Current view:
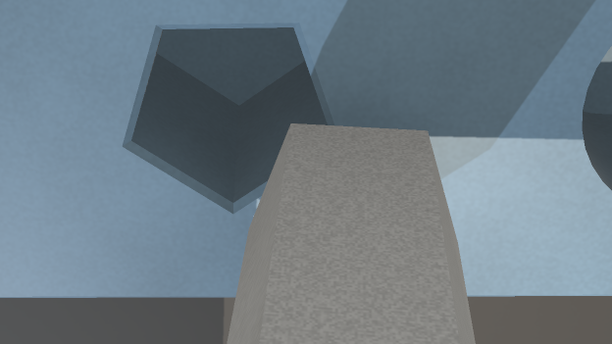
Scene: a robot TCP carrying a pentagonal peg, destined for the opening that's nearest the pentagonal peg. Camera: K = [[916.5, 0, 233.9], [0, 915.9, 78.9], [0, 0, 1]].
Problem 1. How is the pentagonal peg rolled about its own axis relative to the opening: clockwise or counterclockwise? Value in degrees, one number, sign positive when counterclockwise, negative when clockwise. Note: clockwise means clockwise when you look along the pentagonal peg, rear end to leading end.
-2
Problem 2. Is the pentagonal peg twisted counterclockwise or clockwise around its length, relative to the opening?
Clockwise
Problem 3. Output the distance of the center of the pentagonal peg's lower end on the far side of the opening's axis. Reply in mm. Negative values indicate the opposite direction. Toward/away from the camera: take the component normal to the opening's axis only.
10.7
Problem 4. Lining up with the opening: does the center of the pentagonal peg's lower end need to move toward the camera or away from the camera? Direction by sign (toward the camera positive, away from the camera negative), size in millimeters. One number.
10.7
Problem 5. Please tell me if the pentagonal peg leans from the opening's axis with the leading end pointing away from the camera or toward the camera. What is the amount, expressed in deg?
Toward, 1°
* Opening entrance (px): (230, 113)
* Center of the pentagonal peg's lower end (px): (353, 206)
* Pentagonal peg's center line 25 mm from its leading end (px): (353, 331)
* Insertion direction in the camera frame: [0.03, -0.39, 0.92]
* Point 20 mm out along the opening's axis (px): (224, 186)
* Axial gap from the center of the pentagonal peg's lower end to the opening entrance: 8.3 mm
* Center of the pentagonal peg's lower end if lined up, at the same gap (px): (228, 140)
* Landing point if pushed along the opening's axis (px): (348, 175)
